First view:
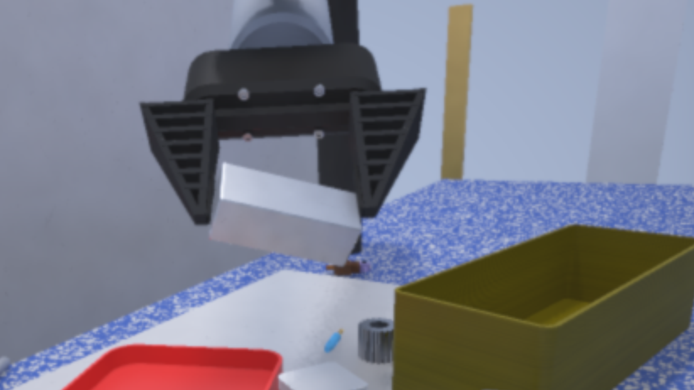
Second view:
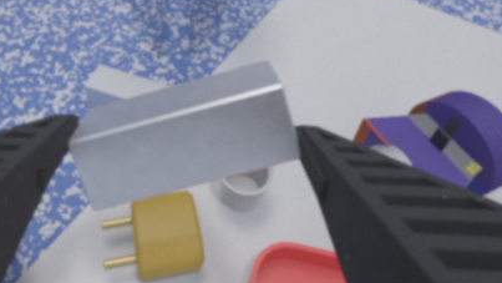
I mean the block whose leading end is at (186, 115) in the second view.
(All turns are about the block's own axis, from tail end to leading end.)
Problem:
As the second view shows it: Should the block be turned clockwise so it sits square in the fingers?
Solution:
yes
